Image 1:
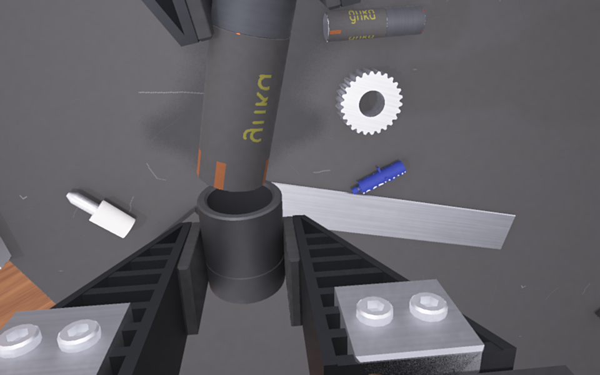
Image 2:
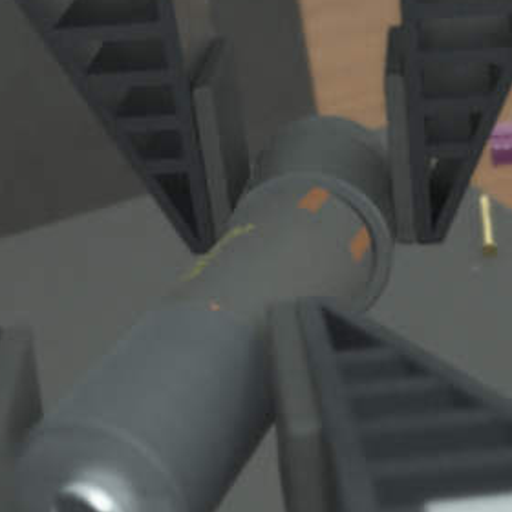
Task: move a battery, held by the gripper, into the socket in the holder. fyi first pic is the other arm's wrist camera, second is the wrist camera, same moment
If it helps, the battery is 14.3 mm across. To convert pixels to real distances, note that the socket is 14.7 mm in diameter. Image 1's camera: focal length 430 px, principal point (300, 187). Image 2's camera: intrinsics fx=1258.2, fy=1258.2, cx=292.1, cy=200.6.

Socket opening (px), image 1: (239, 195)
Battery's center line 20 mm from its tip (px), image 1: (243, 82)
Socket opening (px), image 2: (307, 254)
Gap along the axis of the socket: 7 mm
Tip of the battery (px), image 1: (231, 176)
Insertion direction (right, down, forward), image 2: [0.11, -0.34, 0.93]
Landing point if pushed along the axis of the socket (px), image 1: (234, 203)
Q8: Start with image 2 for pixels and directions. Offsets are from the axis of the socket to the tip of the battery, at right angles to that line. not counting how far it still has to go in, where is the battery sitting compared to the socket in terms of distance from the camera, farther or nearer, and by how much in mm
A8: nearer, 4 mm
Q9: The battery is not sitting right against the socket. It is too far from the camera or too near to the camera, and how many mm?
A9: Too near to the camera, by 4 mm.
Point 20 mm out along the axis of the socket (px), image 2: (285, 332)
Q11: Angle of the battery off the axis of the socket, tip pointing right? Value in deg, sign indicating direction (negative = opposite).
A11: +11
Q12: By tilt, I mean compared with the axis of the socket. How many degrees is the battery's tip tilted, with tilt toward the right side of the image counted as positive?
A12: 11°
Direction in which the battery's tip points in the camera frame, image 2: [0.31, -0.34, 0.89]
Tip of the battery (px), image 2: (307, 248)
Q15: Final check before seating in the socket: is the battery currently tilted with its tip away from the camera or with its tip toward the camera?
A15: It is tilted with its tip 4° toward the camera.
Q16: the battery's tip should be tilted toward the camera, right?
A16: no
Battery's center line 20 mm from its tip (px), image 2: (241, 329)
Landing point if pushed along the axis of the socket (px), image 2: (314, 225)
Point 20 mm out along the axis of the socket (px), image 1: (231, 110)
